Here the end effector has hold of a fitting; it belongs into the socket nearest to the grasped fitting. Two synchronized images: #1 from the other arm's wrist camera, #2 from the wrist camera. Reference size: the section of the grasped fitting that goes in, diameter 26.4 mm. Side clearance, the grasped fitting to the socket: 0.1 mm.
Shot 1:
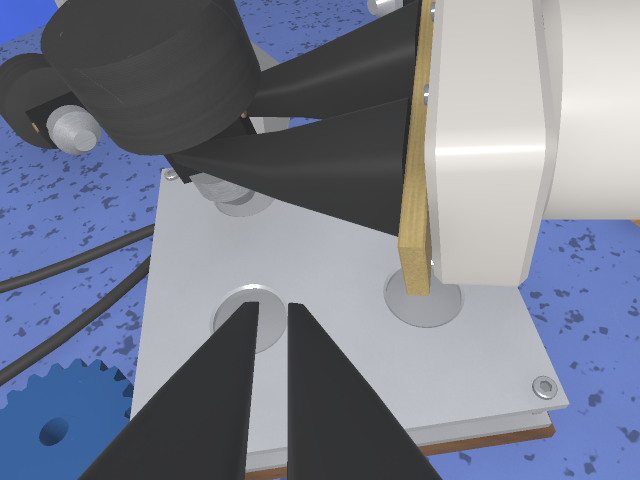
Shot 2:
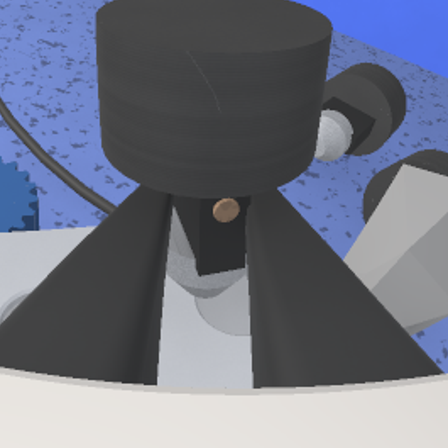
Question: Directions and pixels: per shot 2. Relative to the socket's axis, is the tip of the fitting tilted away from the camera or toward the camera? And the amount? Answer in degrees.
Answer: 7 deg toward
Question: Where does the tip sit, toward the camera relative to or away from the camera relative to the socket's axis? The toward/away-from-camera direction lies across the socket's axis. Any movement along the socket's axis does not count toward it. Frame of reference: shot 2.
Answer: Toward
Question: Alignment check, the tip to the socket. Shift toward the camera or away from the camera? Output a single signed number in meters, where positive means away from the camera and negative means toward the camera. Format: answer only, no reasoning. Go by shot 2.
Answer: 0.006
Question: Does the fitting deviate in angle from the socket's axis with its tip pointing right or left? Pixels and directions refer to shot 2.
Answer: Right
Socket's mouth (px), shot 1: (245, 192)
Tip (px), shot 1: (240, 193)
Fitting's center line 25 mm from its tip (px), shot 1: (215, 149)
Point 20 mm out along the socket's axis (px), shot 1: (234, 158)
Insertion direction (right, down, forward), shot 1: [0.09, 0.61, 0.78]
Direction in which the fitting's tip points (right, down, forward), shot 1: [0.23, 0.55, 0.80]
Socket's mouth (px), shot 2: (238, 299)
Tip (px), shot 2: (204, 283)
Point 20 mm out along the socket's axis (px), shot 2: (248, 260)
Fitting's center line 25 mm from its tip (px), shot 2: (206, 217)
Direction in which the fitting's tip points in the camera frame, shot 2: [-0.08, 0.91, 0.41]
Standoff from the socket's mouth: 0.013 m
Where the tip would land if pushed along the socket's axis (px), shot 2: (200, 307)
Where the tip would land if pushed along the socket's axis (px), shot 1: (247, 213)
